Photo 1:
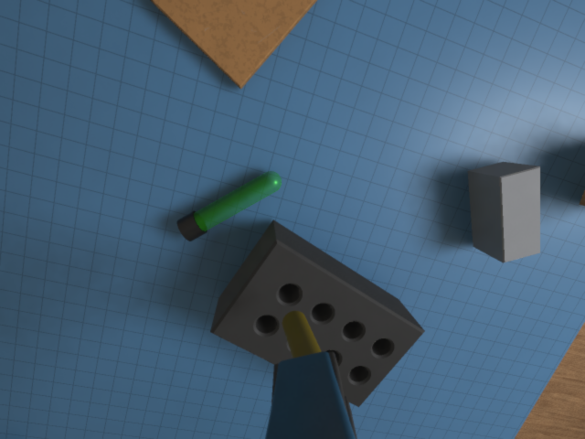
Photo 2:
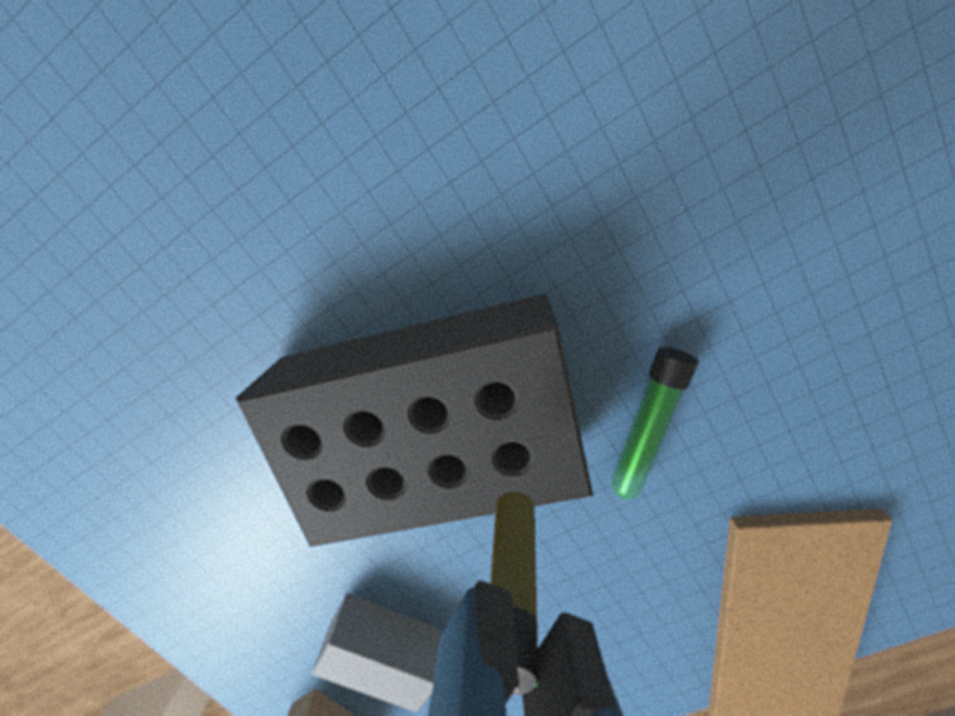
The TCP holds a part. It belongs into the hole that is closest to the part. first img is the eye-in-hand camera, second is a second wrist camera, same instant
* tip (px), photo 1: [293, 321]
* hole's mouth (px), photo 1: [289, 294]
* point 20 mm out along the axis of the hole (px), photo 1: [293, 318]
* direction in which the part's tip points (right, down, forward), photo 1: [-0.21, -0.23, 0.95]
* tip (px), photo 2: [515, 505]
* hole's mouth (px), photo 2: [512, 458]
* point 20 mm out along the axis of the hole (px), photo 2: [514, 501]
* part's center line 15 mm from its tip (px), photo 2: [514, 551]
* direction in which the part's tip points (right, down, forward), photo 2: [0.09, -0.47, 0.88]
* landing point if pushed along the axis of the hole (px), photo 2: [513, 458]
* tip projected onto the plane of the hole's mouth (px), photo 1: [289, 294]

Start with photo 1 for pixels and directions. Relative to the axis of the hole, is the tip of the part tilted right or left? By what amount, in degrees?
7° left

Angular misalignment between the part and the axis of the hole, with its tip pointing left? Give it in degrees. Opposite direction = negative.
7

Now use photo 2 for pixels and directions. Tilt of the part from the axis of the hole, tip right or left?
right

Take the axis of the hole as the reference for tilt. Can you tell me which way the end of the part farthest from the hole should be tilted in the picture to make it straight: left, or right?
Right
